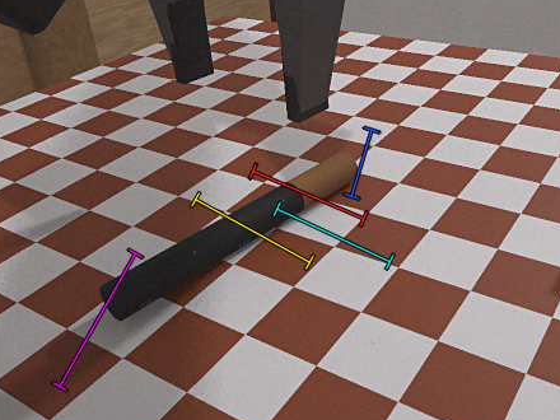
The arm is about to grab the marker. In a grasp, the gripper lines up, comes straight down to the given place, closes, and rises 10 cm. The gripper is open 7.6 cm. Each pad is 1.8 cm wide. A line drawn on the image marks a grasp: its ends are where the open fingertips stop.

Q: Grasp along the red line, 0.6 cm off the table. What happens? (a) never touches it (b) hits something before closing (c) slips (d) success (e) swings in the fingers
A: d
